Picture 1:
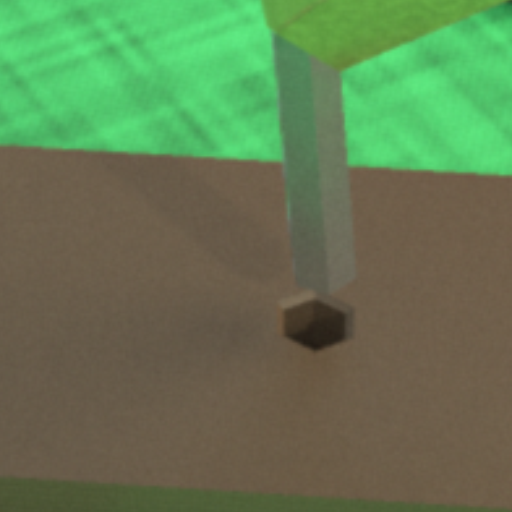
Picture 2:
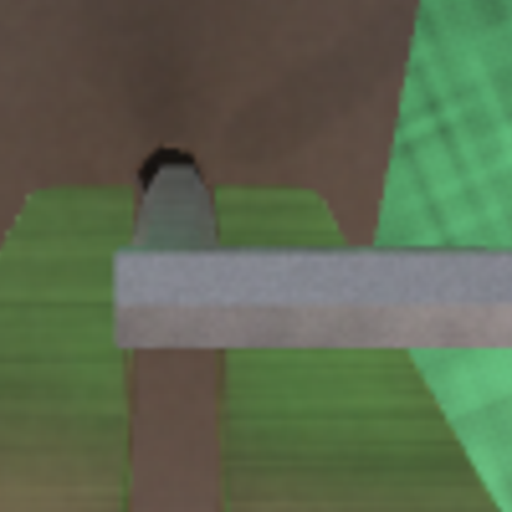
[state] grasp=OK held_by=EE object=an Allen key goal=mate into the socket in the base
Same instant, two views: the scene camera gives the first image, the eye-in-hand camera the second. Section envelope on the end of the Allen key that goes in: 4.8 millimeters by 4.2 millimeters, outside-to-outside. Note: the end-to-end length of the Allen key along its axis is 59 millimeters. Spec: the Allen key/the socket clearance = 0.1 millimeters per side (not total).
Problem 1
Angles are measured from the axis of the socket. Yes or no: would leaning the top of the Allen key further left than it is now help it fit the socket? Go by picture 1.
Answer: no

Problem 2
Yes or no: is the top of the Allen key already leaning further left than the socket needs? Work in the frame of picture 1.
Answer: yes

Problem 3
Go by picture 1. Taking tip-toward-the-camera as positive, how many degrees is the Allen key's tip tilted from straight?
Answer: -2 degrees

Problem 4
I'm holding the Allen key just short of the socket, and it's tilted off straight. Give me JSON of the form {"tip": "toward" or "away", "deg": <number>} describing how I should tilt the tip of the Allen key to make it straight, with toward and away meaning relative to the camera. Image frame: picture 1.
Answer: {"tip": "toward", "deg": 2}

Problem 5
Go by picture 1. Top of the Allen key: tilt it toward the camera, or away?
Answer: Away

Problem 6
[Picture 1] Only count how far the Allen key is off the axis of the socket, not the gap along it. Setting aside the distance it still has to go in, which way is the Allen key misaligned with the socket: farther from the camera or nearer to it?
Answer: Farther

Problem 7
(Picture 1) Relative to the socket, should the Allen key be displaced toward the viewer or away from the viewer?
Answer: Toward the viewer

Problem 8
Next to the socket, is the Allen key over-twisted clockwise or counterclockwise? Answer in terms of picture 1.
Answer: counterclockwise
